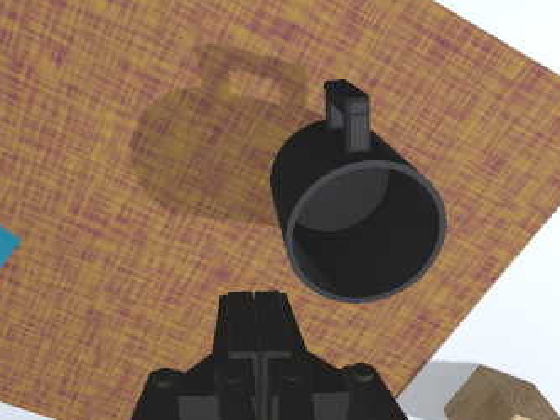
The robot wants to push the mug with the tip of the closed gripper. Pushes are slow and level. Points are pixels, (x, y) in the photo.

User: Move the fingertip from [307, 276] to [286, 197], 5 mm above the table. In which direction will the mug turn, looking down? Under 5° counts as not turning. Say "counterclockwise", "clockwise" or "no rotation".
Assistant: clockwise
